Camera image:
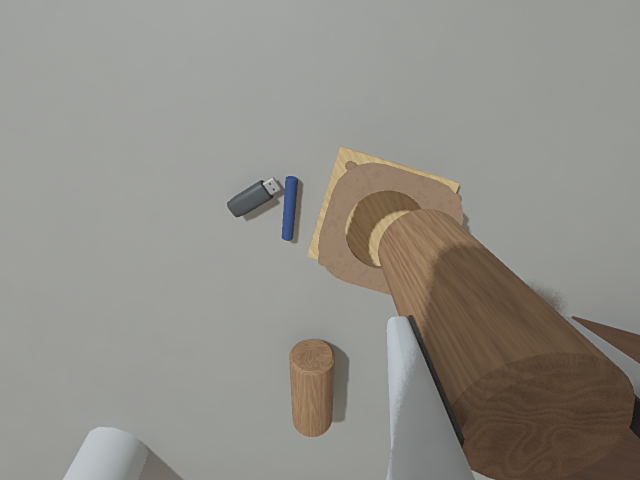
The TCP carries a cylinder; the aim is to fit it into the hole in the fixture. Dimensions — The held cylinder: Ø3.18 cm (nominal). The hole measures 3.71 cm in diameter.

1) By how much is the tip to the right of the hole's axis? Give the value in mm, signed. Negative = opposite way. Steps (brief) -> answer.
Tip at (419, 247), hole at (385, 231)
Gap along the axis ≈ 26.3 mm
Pushed straight in, it lands at (403, 230)
Its miss has a component of 18.0 px to the right
Scale that way ≈ 2.2 px/mm
Offset = 18.0 / 2.2 = 8.2 mm
=> 8.2
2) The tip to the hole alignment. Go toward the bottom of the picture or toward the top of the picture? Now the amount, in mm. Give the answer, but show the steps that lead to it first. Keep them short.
Tip at (419, 247), hole at (385, 231)
Gap along the axis ≈ 26.3 mm
Pushed straight in, it lands at (403, 230)
Its miss has a component of 0.4 px toward the top of the picture
Scale that way ≈ 2.13 px/mm
Offset = 0.4 / 2.13 = 0.2 mm
=> Down, 0.2 mm
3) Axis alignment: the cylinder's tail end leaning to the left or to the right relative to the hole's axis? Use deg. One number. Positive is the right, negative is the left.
2
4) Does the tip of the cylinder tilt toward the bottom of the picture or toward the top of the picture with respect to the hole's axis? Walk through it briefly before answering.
Tip at (419, 247)
50 mm back along its center line: (480, 339)
If it were straight, that would be at (478, 310)
The difference has a component of 30.5 px toward the bottom of the picture
At about 3.94 px/mm, that's 30.5 / 3.94 = 7.7 mm
Its tail end leans asin(7.7 / 50) = 9° that way, so its tip points toward the top of the picture
=> Up
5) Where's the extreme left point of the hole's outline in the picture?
(345, 230)
